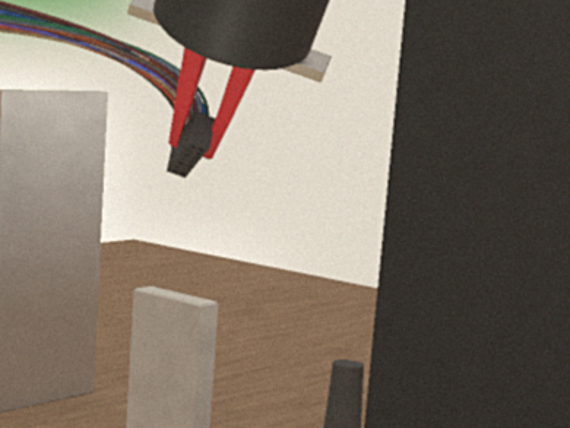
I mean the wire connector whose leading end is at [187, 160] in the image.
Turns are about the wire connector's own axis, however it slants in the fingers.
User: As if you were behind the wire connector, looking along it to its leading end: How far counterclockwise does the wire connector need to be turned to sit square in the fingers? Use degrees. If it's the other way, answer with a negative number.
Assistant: -14
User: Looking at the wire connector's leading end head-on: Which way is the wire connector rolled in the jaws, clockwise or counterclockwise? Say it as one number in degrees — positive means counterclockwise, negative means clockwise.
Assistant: -14
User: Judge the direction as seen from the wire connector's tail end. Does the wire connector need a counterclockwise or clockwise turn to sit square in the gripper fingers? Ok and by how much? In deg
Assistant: Clockwise, 14°
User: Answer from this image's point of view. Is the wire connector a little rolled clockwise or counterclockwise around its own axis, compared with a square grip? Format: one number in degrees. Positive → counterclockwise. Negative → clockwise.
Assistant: -14
